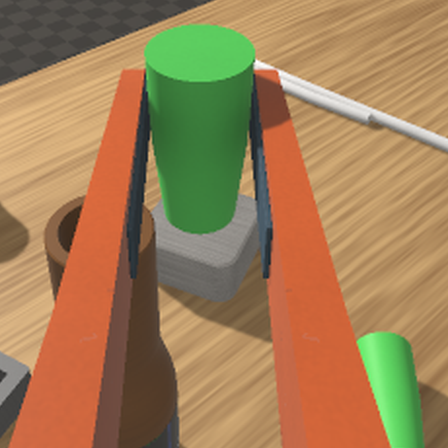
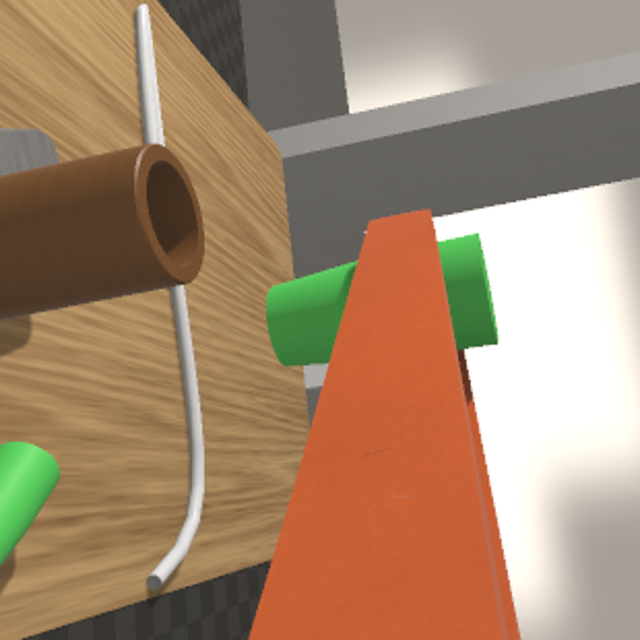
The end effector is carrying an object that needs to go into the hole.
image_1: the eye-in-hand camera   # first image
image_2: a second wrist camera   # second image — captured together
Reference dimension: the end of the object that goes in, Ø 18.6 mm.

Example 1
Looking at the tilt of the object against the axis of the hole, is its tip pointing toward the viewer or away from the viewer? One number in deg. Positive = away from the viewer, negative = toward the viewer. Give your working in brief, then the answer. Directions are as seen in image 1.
If it were straight, the object would be seen about 46° from end-on
It's seen about 46° from end-on
Its tail end leans 46 - 46 = 0°
Answer: 0

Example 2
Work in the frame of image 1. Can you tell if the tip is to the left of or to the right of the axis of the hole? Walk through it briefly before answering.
Tip at (199, 208), hole at (99, 228)
Gap along the axis ≈ 13.2 mm
Pushed straight in, it lands at (199, 253)
Its miss has a component of 98.6 px to the right
Scale that way ≈ 4.54 px/mm
Offset = 98.6 / 4.54 = 21.7 mm
Answer: right

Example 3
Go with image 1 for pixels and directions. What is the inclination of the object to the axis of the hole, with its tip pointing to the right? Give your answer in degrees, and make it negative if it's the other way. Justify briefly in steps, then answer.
Tip at (199, 208)
30 mm back along its center line: (199, 88)
If it were straight, that would be at (199, 88)
The difference has a component of 0.0 px to the left
At about 5.44 px/mm, that's 0.0 / 5.44 = 0.0 mm
Its tail end leans asin(0.0 / 30) = 0° that way
Answer: 0

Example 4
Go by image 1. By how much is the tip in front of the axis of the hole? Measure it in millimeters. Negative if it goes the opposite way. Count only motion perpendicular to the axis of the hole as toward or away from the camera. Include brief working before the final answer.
Image 1: tip at (199, 208), hole at (99, 228)
Image 2: tip at (281, 326), hole at (173, 213)
Let g be the gap along the axis, d the offset away from image 1's camera, and s the offset to the right in image 1
s ≈ 21.7 mm
In image 1 it looks 1.3 mm out along the axis: 0.71 g + 0.7 d - 0.07 s = 1.3
In image 2 it looks 13.3 mm out along the axis: 0.92 g + 0.35 d + 0.2 s = 13.3
Solving: g = 13.4 mm, d = -9.5 mm
Answer: +9.5
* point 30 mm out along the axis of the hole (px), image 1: (88, 122)
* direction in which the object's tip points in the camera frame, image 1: [0.00, 0.83, 0.55]
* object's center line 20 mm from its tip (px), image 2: (388, 306)
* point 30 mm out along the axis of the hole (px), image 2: (339, 179)
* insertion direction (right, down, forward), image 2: [-0.98, 0.18, 0.12]
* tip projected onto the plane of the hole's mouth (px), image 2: (211, 338)

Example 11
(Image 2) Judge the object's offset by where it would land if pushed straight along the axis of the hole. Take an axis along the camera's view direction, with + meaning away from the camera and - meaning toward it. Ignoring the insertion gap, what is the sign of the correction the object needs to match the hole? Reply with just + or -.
-

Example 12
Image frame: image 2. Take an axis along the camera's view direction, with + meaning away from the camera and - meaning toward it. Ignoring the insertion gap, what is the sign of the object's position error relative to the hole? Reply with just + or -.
+

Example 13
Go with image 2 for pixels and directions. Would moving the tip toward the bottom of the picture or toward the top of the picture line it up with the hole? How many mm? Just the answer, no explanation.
up, 23.2 mm

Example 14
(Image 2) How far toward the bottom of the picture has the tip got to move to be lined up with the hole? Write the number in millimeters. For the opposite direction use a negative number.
-23.2
